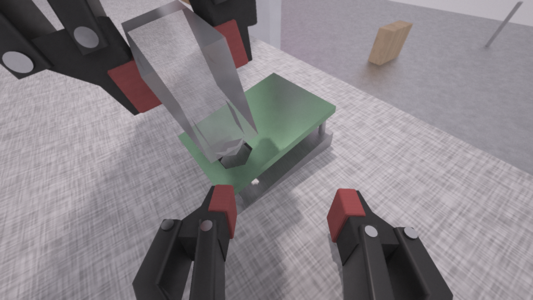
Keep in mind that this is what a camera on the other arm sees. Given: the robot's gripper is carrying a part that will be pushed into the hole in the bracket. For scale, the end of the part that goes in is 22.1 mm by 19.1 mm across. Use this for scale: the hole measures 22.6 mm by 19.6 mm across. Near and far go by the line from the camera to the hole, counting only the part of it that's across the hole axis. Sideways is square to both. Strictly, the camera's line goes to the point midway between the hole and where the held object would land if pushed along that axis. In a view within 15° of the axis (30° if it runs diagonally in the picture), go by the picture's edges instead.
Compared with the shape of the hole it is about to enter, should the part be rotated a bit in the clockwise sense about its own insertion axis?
No
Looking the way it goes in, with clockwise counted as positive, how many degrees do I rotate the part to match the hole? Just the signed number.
-8
